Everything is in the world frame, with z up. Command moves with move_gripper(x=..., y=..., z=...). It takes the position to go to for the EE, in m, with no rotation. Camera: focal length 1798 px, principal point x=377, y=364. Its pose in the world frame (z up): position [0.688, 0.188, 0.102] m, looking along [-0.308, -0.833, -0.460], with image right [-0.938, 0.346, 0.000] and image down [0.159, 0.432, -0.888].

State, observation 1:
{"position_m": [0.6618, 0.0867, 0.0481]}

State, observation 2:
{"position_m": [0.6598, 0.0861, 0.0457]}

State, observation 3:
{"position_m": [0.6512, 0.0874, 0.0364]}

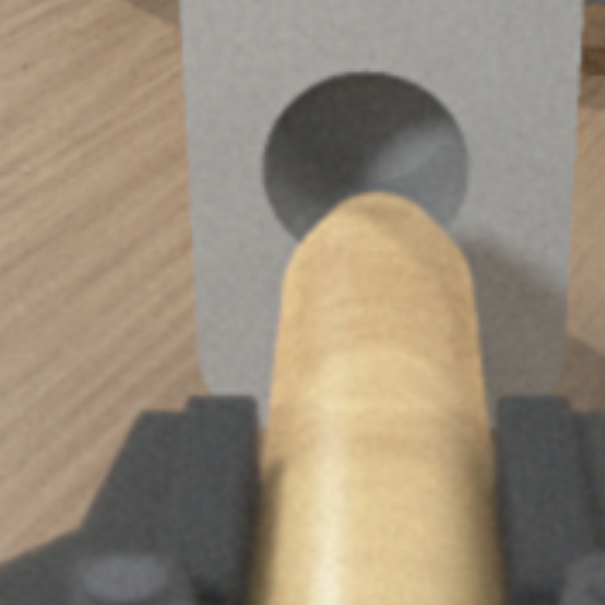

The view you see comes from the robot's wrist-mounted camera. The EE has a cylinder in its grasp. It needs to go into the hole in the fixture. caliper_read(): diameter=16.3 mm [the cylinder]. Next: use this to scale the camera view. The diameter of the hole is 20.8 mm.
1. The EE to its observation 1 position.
move_gripper(x=0.6618, y=0.0867, z=0.0481)

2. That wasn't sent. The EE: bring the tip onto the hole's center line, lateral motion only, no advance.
move_gripper(x=0.6523, y=0.0870, z=0.0366)
